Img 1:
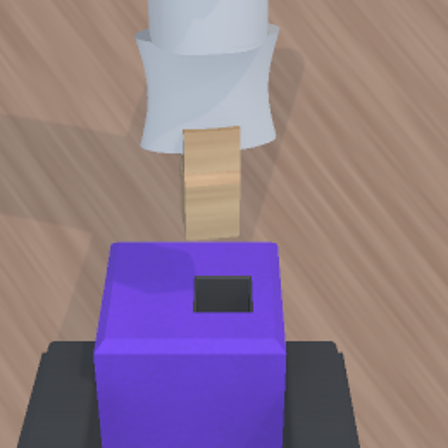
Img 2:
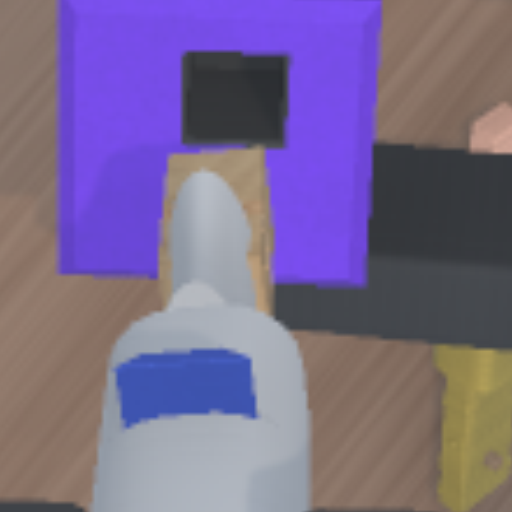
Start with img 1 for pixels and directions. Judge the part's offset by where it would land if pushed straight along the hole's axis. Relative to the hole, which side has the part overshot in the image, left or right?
Left

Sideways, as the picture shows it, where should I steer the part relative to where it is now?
Further right

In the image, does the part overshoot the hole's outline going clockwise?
No.

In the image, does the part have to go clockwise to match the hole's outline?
Yes.

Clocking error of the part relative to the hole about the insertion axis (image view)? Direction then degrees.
CCW 8 deg
